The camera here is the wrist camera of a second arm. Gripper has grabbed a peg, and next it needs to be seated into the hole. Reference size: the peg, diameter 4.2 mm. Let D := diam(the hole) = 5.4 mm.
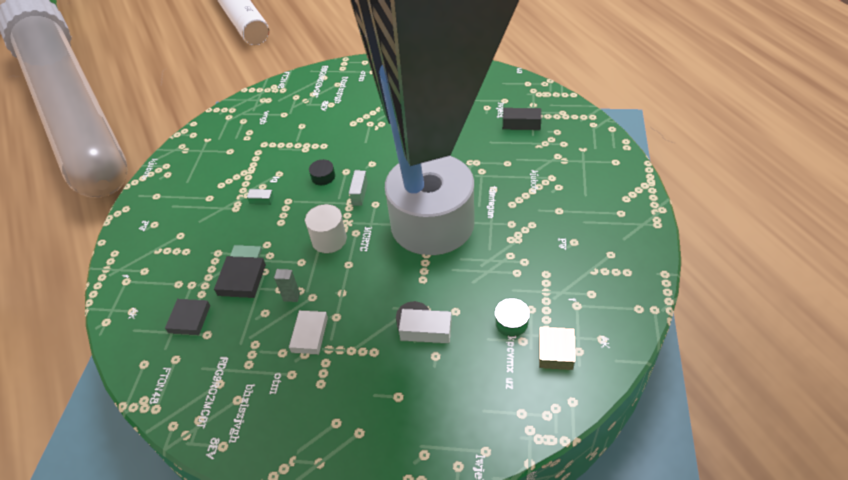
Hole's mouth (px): (429,182)
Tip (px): (413,184)
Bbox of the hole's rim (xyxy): [416, 173, 441, 191]
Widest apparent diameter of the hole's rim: 26 px
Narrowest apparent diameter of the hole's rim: 18 px
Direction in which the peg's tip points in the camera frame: [0.06, 0.32, 0.94]
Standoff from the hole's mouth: 2.1 mm
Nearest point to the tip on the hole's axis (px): (428,175)
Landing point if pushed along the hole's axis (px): (414,191)

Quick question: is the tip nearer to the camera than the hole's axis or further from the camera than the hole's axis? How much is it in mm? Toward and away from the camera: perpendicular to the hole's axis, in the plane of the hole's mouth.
Nearer, 2.3 mm

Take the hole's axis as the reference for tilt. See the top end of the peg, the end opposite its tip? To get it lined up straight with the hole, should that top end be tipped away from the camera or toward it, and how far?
Away from the camera, 21 degrees.

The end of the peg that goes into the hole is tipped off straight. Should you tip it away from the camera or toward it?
toward
